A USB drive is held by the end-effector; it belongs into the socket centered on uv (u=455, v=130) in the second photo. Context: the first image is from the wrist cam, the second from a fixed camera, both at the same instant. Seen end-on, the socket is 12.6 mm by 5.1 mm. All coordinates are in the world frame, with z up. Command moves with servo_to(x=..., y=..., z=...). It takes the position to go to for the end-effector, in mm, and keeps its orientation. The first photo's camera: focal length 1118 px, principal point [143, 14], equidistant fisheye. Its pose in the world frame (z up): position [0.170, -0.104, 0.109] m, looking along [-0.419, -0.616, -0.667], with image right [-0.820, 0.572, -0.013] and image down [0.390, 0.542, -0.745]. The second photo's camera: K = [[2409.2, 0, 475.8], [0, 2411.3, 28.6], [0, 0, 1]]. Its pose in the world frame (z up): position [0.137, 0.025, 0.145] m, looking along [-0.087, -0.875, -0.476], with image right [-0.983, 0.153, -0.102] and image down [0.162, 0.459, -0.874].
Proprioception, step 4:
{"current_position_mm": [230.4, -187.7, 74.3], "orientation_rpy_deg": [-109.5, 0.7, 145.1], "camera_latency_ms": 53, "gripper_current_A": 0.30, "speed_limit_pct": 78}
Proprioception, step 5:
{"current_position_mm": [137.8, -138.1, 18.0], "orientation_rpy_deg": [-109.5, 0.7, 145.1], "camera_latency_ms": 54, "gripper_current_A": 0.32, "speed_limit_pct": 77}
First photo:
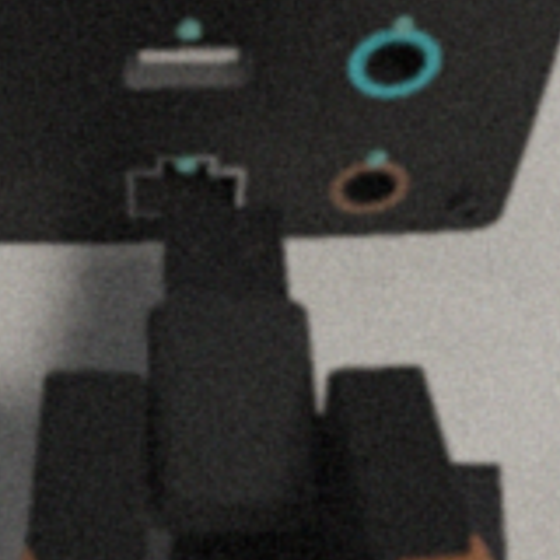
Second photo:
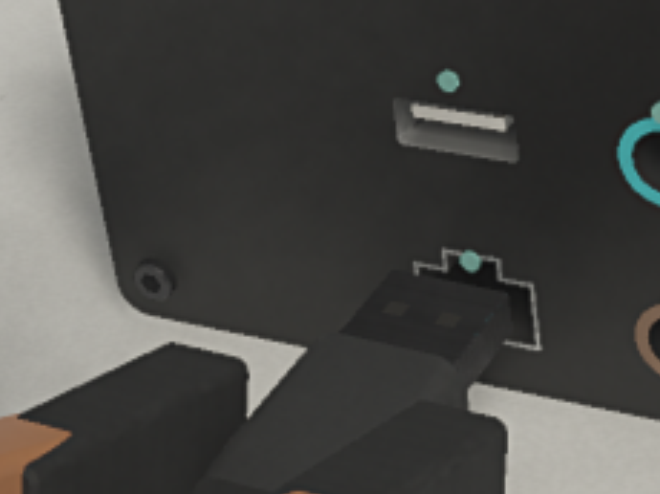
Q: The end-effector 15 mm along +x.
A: servo_to(x=152.8, y=-138.1, z=18.0)

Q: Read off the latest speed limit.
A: 77%

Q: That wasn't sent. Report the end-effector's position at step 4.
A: [230.4, -187.7, 74.3]
